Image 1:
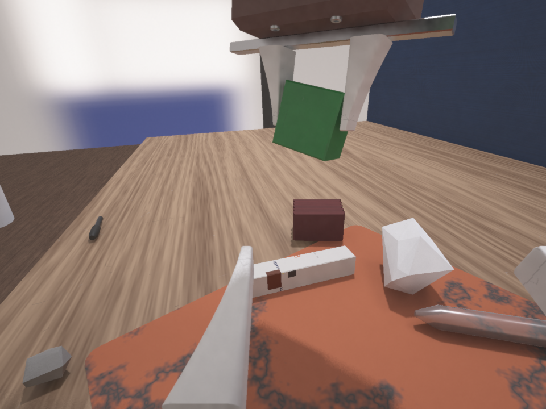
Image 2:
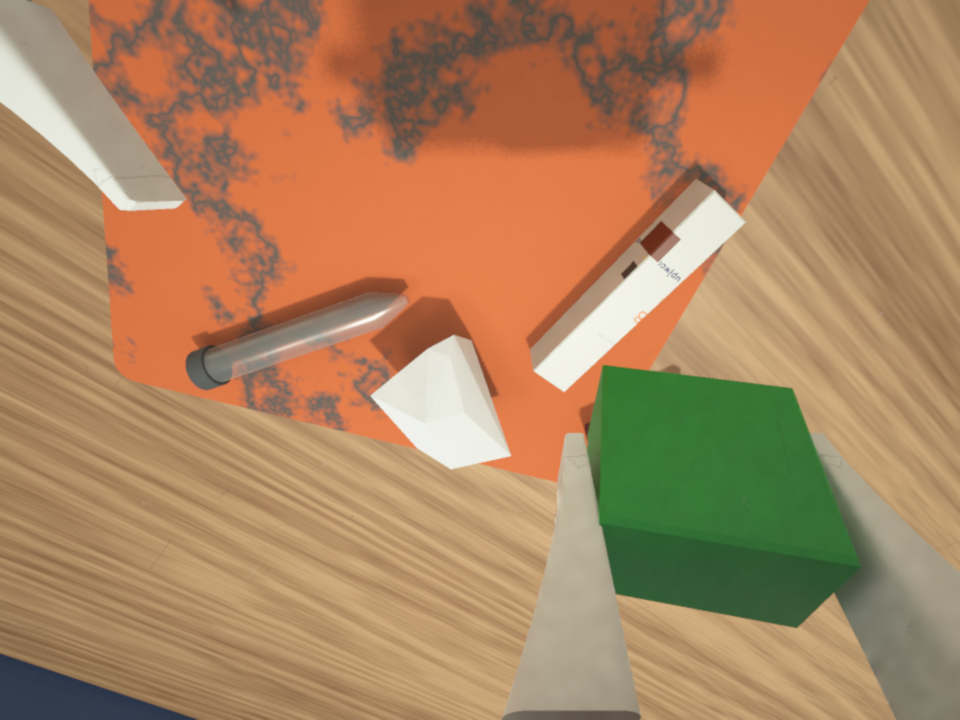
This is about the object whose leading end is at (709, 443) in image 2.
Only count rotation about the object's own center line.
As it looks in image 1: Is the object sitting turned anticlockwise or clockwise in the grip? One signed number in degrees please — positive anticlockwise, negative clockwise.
-11
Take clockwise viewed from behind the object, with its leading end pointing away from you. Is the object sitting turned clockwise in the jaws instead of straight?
no
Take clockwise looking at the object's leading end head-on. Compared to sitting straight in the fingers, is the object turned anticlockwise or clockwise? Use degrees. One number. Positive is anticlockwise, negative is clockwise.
-11
